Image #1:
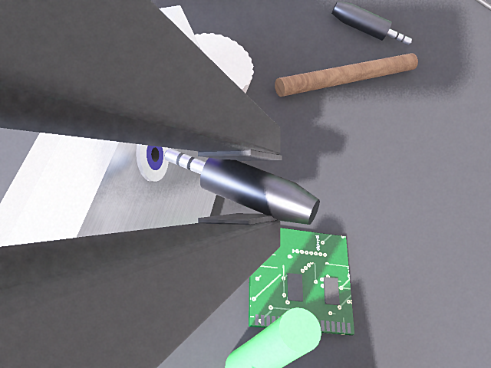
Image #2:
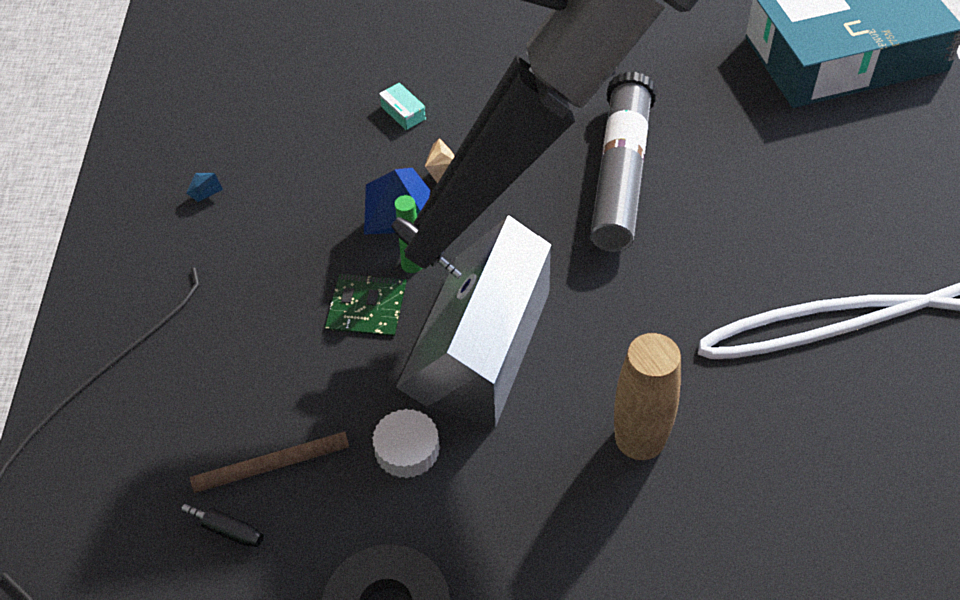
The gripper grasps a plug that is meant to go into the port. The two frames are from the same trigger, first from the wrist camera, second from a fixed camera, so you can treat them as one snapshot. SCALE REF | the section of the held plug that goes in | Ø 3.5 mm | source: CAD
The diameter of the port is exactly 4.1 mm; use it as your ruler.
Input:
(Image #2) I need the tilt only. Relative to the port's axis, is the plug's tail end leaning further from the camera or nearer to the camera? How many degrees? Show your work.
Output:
If it were straight, the plug would be seen about 76° from end-on
It's seen about 96° from end-on
Its tail end leans 96 - 76 = 20° further from the camera, so its tip points nearer to the camera
Answer: 20° further

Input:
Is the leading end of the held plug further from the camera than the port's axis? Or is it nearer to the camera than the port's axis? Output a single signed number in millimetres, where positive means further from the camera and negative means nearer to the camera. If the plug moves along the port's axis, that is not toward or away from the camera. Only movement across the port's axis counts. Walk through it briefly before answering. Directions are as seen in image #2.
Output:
Image #2: tip at (460, 276), port at (465, 285)
Image #1: tip at (166, 153), port at (155, 154)
Let g be the gap along the axis, d the offset away from image #2's camera, and s the offset downward in image #2
s ≈ -2.2 mm
In image #2 it looks 4.8 mm out along the axis: 0.97 g + 0.24 d = 4.8
In image #1 it looks -0.1 mm across the axis (down is positive): 0.96 d - 0.26 s = -0.1
Solving: g = 5.1 mm, d = -0.7 mm
Answer: -0.7
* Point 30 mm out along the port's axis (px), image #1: (255, 151)
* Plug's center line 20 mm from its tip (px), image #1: (230, 178)
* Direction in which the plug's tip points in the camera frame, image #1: [-0.87, -0.35, 0.34]
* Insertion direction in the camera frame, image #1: [-0.93, 0.00, 0.37]
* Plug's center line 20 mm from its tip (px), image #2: (430, 251)
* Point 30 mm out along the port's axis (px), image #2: (417, 253)
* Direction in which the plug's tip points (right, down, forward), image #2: [0.76, 0.65, -0.07]
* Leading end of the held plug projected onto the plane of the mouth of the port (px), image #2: (468, 282)
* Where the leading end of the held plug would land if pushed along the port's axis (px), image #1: (150, 154)
